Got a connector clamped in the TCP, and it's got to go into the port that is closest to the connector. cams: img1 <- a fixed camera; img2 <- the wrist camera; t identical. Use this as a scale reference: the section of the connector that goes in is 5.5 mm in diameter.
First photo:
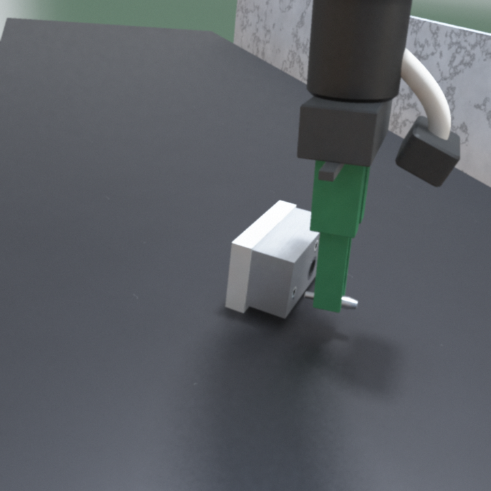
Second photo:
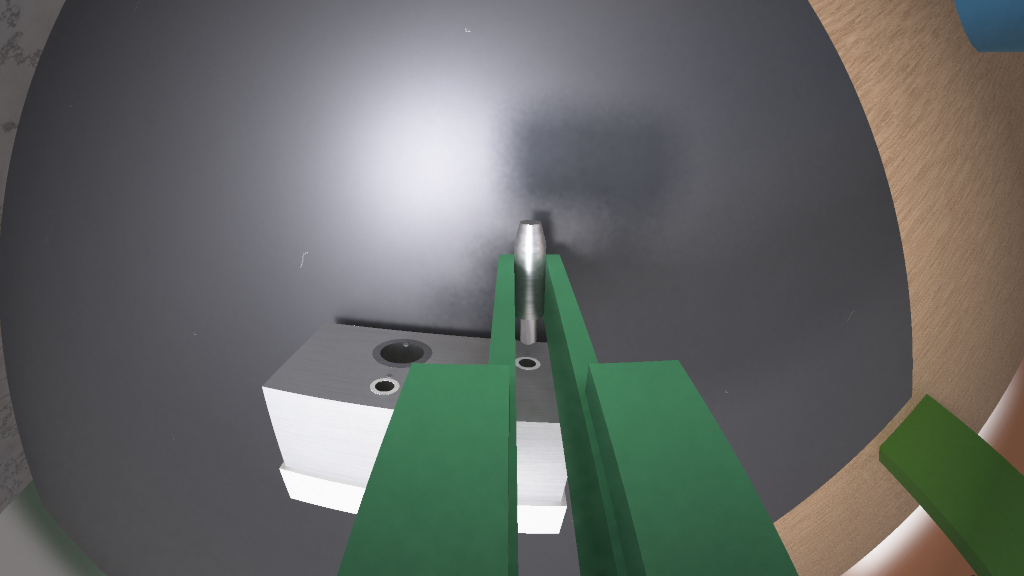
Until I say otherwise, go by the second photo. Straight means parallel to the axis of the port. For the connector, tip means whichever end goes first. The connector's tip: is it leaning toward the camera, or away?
away
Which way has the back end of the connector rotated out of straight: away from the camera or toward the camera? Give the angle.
Toward the camera, 5°
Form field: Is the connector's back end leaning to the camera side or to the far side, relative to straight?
The back end leans 5° to the camera side.
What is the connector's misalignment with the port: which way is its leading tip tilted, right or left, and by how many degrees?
Right, 4 degrees
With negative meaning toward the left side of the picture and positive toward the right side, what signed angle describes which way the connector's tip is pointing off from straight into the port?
+4°
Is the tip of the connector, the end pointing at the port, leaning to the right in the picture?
Yes
